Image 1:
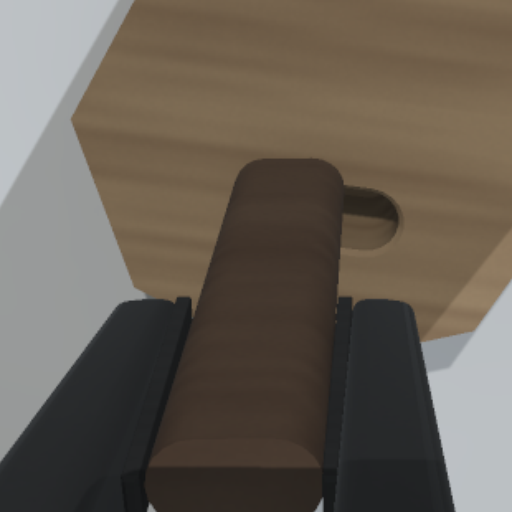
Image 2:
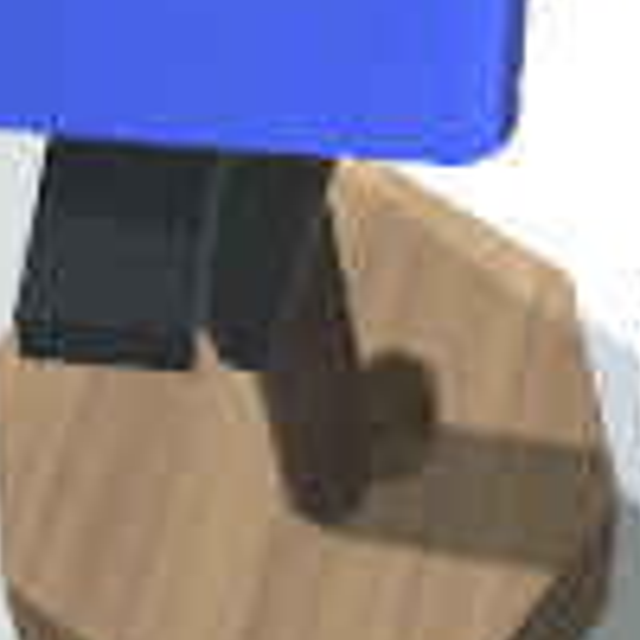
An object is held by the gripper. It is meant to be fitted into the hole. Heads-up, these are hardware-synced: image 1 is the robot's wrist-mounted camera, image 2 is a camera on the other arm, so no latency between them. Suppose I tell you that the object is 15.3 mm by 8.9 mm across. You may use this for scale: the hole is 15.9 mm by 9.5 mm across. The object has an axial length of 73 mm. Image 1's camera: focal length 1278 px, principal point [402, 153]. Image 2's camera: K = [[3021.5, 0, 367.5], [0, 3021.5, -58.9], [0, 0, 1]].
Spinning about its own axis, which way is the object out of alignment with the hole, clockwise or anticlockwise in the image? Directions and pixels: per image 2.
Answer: It's out anticlockwise.
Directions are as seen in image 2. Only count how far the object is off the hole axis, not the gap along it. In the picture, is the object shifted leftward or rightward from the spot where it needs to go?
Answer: It's shifted leftward.
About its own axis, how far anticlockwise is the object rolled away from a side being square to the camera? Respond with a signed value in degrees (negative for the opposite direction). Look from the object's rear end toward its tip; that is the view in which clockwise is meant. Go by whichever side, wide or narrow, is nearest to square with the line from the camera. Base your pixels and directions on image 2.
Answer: -17
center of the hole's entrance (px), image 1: [343, 220]
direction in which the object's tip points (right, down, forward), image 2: [0.10, 0.63, 0.77]
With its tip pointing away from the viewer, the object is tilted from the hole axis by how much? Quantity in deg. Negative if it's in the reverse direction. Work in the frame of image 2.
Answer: -2
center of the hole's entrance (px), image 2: [392, 413]
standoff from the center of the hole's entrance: 2.1 mm
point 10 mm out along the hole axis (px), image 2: [390, 367]
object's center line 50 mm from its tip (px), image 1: [258, 357]
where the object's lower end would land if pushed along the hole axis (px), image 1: [290, 182]
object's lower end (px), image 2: [330, 460]
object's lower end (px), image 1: [289, 188]
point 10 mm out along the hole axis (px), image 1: [340, 252]
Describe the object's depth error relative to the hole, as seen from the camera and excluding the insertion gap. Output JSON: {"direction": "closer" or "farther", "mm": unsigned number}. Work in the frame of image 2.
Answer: {"direction": "closer", "mm": 6.4}
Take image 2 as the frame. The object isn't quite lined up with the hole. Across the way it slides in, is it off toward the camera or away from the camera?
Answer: toward
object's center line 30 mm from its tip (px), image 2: [296, 309]
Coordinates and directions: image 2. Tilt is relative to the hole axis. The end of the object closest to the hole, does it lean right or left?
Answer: It leans right.
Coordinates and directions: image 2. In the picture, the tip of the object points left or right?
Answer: right
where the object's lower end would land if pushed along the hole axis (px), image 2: [330, 469]
